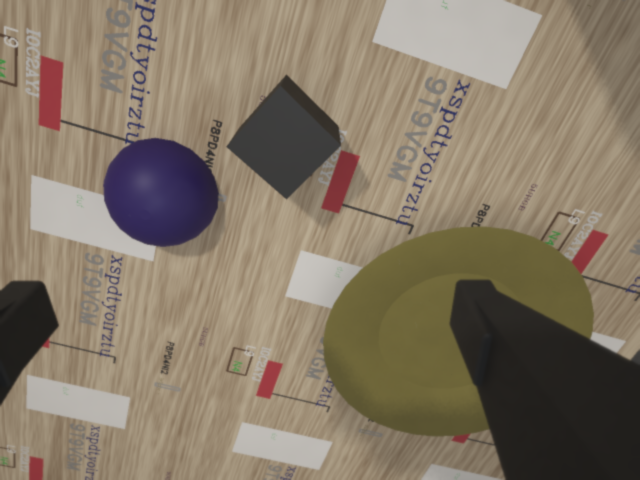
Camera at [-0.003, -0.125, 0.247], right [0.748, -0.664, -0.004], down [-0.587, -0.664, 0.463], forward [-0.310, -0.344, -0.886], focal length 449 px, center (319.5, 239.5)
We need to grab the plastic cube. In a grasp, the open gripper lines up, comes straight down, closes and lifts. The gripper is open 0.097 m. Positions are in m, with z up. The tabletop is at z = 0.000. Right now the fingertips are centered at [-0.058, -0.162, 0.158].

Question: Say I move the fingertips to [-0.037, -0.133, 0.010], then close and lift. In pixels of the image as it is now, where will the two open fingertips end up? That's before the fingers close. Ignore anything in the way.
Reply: [183, 70] and [378, 68]

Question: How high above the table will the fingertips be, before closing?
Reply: 0.010 m

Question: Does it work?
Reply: No.

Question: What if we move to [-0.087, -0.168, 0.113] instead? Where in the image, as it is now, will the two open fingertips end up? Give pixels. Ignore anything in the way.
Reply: [89, 285] and [361, 284]

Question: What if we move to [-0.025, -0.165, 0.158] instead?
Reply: [152, 232] and [588, 230]

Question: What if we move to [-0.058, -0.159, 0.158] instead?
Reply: [44, 297] and [446, 296]

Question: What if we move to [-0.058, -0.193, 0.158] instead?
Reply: [154, 375] and [517, 375]

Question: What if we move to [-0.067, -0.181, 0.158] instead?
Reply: [96, 369] and [464, 369]

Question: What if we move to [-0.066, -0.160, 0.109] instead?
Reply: [112, 230] and [395, 229]
